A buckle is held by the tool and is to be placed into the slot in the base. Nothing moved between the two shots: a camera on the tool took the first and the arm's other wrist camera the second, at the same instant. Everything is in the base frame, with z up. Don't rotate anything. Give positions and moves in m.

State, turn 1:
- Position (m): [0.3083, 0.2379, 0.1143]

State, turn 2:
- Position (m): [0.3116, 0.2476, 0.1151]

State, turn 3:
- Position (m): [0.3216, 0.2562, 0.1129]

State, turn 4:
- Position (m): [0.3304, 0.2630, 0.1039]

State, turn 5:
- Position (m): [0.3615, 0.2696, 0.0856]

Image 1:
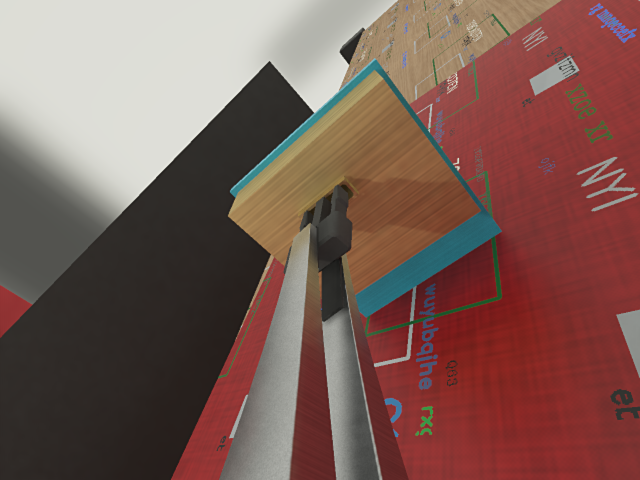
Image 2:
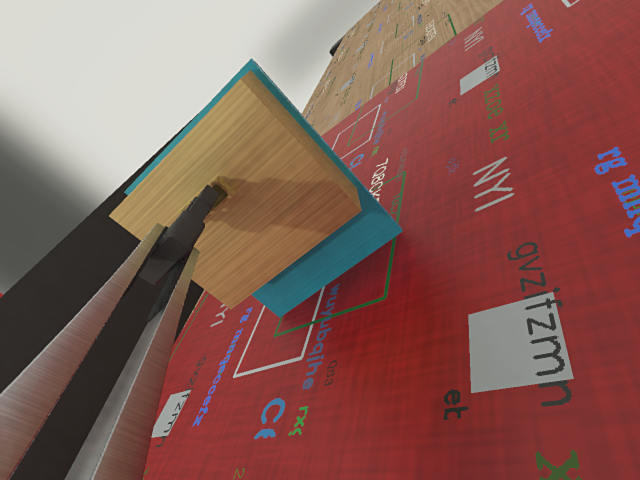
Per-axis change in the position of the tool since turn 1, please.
[0.0532, 0.0317, -0.0287]
